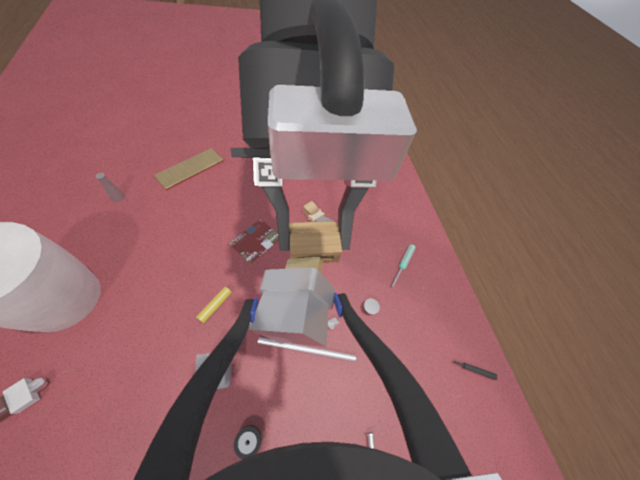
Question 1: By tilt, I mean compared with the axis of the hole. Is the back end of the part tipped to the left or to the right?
left
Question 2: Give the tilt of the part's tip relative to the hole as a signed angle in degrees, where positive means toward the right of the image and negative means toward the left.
+14°
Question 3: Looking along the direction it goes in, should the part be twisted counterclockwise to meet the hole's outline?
No.
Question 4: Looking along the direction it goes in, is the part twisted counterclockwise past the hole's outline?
Yes.
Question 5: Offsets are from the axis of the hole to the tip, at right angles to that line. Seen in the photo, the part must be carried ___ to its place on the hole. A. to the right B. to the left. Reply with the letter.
A
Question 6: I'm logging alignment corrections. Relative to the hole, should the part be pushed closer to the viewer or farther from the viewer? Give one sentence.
It should be pushed farther from the viewer.
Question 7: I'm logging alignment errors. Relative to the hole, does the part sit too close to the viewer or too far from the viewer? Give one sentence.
It sits too close to the viewer.
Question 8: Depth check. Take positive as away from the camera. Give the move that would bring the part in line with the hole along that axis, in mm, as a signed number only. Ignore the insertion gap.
+5
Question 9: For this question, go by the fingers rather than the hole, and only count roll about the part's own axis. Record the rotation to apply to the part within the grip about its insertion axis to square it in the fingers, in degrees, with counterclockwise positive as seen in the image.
-28°
